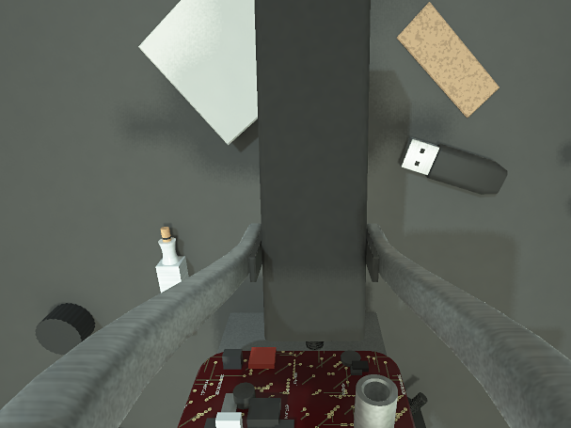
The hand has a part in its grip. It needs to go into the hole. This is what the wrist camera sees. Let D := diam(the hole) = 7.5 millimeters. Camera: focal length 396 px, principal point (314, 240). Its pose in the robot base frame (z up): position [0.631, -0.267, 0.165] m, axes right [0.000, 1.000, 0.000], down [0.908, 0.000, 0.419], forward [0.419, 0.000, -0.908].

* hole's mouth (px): (376, 389)
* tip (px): (314, 345)
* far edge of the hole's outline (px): (376, 380)
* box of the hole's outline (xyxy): [363, 380, 390, 399]
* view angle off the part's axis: 48°
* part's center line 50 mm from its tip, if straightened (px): (314, 198)
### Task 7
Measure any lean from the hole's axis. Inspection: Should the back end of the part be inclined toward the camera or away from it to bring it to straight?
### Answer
The back end should be inclined 2° away from the camera.
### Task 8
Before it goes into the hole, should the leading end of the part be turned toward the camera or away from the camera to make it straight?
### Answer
toward
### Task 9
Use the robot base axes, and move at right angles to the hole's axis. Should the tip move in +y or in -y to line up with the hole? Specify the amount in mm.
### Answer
+y, 17.7 mm
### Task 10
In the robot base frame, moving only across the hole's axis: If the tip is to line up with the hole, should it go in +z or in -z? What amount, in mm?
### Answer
+z, 17.6 mm
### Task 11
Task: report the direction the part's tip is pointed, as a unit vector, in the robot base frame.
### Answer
[1.00, 0.01, -0.04]
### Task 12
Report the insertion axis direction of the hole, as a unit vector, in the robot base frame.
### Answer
[1.00, 0.00, 0.00]
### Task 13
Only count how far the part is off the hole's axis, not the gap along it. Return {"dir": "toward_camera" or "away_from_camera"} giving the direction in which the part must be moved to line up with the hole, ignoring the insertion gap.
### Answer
{"dir": "toward_camera"}
